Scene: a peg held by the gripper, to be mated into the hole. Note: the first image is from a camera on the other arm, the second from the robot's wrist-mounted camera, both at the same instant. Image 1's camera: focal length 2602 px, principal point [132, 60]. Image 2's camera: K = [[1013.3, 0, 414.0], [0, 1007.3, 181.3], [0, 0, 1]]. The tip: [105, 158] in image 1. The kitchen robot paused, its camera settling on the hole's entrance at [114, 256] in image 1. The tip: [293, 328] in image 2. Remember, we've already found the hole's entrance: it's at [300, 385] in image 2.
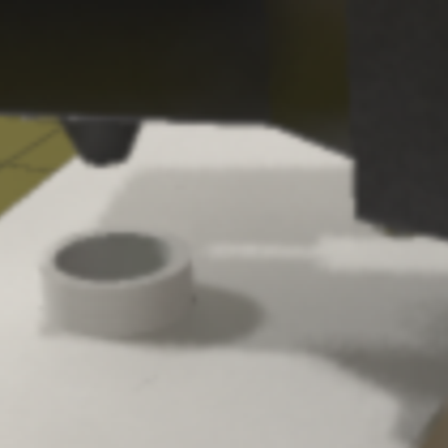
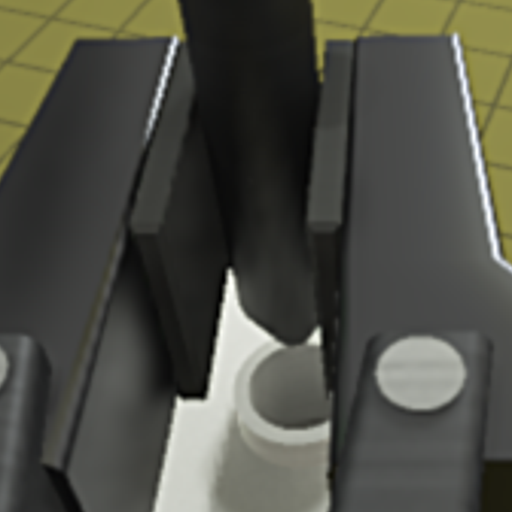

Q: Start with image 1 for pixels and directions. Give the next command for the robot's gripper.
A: It's lined up and straight, so guide it straight in.
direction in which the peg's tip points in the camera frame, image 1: [0.06, 0.95, 0.32]
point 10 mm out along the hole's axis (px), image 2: [291, 323]
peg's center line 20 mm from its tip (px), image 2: [271, 174]
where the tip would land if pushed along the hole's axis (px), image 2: [301, 383]
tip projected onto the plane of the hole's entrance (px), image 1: [112, 256]
